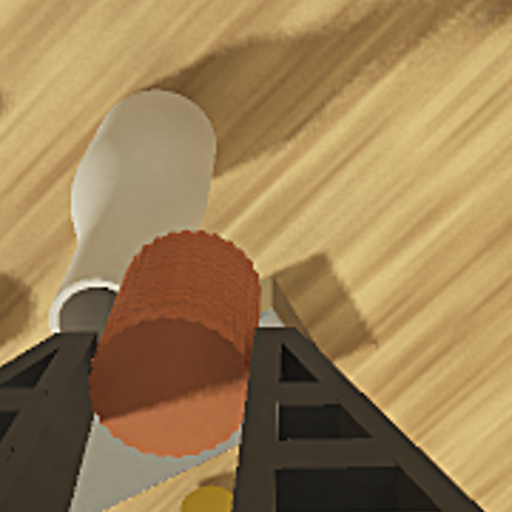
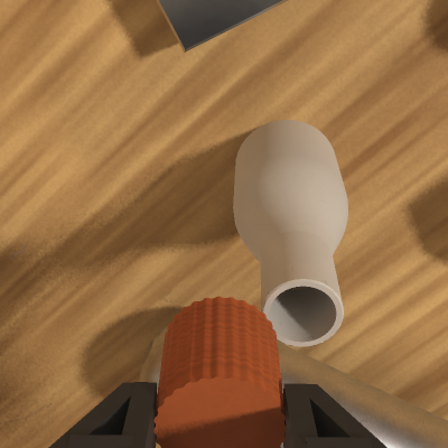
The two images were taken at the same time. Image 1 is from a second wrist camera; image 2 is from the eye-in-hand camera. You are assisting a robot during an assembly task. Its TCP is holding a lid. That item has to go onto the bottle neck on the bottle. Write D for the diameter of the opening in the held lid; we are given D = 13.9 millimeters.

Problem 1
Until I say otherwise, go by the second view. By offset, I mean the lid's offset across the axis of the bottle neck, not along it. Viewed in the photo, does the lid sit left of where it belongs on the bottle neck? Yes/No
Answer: Yes

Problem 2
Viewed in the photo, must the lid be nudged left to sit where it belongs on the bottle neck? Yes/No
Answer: No

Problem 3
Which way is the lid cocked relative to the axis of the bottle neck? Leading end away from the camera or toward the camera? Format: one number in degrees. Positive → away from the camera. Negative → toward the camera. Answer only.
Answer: 0

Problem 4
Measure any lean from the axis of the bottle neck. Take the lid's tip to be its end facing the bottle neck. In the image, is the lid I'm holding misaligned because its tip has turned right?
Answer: No

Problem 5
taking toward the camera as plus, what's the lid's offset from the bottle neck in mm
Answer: -4 mm

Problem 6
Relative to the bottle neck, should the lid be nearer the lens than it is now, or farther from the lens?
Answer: Nearer
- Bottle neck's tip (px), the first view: (98, 322)
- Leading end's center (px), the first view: (192, 291)
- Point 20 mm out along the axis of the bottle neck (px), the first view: (60, 434)
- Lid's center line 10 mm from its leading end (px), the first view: (181, 340)
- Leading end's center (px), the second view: (220, 343)
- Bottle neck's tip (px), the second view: (302, 314)
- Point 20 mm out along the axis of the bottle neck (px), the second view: (313, 405)
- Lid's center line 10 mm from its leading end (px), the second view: (220, 387)
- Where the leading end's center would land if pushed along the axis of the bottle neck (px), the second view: (221, 337)
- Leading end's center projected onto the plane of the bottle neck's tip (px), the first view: (193, 285)

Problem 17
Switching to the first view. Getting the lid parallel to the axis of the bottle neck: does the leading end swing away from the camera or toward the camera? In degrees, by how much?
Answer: 1 deg away

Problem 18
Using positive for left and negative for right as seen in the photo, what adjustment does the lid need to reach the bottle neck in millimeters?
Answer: +11 mm

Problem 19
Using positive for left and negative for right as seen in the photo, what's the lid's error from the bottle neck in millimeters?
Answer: -11 mm

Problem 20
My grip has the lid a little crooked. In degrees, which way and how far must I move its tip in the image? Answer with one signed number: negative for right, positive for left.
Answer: 2°

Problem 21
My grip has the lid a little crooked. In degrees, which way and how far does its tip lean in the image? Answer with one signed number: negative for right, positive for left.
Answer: -2°
